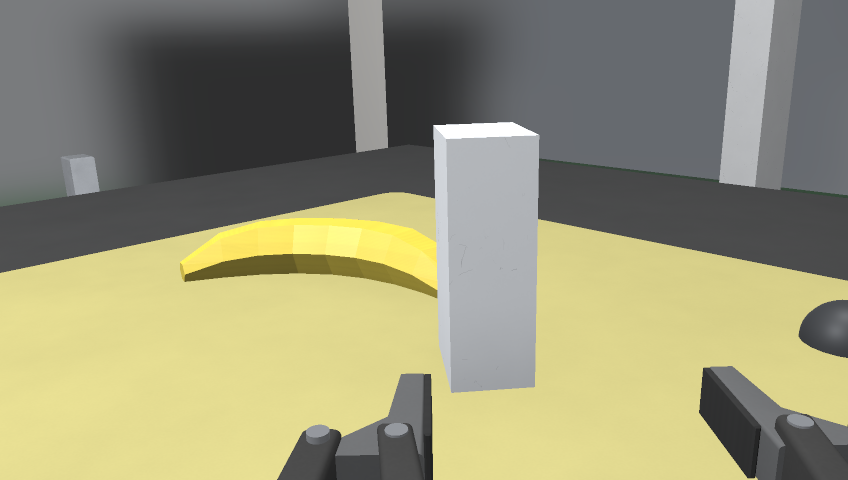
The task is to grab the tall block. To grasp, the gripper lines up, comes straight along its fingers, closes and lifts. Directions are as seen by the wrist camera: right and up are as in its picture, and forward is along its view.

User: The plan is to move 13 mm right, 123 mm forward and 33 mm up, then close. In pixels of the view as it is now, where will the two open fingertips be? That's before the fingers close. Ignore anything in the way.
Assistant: (460, 248) and (612, 244)

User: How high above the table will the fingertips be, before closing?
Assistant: 47 mm

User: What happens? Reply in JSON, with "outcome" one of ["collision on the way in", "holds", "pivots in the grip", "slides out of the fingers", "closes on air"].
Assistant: {"outcome": "collision on the way in"}
